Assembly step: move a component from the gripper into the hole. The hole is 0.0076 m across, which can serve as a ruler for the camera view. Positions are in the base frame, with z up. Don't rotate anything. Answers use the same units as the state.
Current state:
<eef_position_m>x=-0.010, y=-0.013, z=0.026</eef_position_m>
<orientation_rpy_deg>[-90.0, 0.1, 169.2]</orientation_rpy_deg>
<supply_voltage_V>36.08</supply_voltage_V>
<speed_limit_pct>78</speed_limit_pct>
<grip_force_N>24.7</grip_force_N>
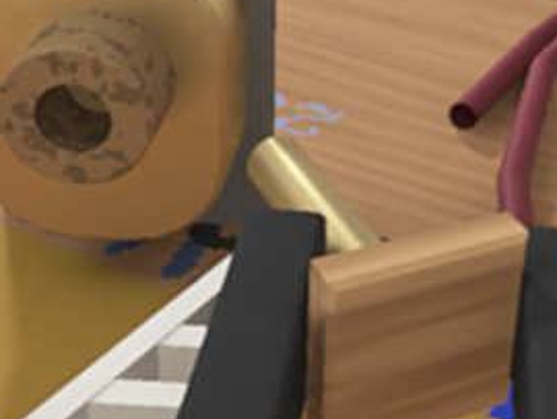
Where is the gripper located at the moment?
x=-0.010, y=-0.013, z=0.026
